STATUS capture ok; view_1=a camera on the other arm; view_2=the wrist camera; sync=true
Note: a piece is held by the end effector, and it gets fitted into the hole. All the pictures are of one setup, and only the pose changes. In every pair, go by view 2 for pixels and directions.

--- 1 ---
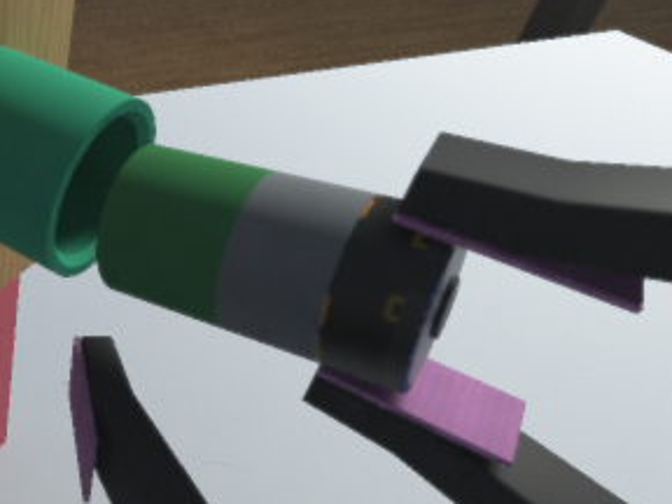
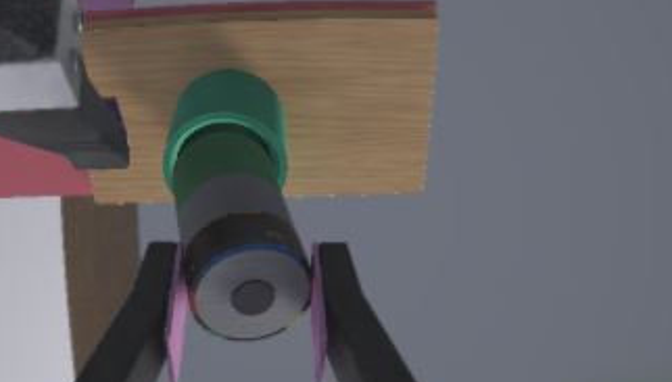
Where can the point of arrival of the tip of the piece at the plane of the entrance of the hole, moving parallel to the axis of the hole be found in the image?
(223, 159)

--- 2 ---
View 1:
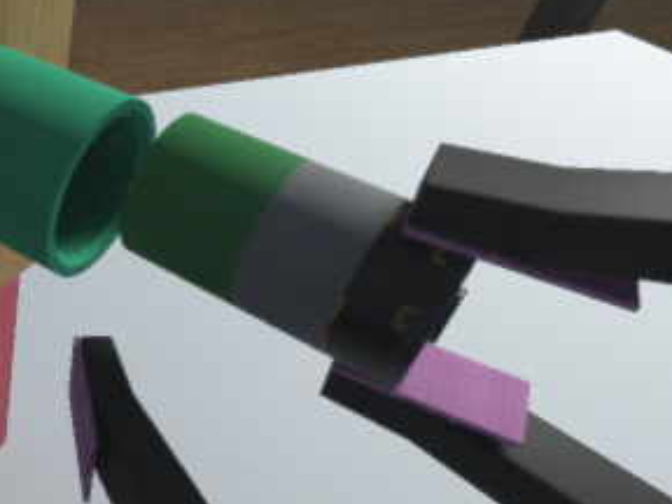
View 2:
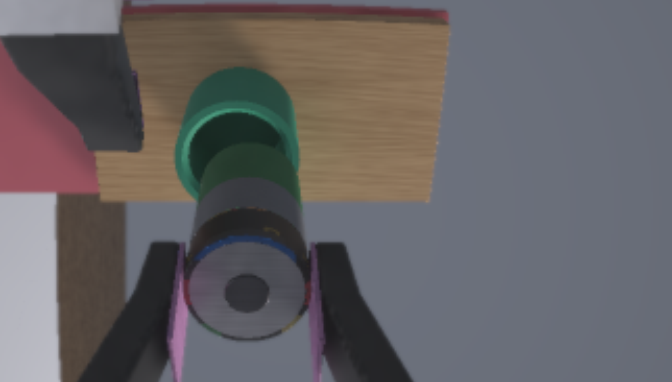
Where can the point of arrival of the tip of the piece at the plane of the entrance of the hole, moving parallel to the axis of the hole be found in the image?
(250, 173)

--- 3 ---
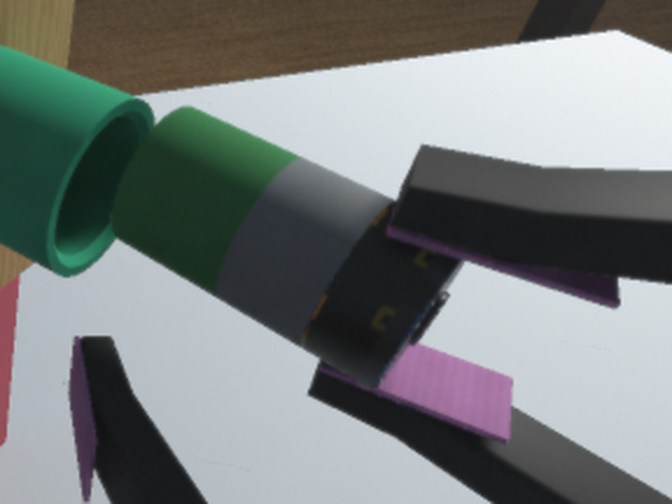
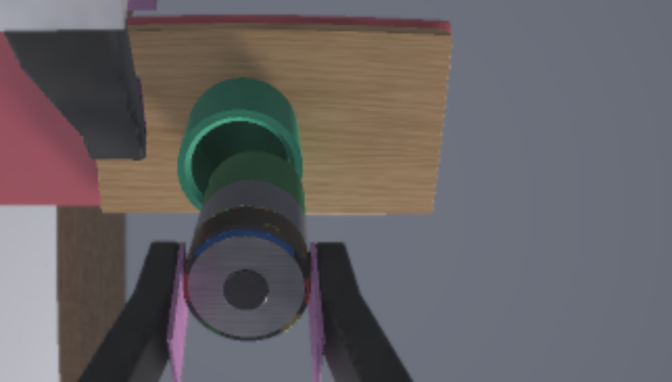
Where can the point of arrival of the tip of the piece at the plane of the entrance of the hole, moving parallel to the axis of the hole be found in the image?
(255, 185)
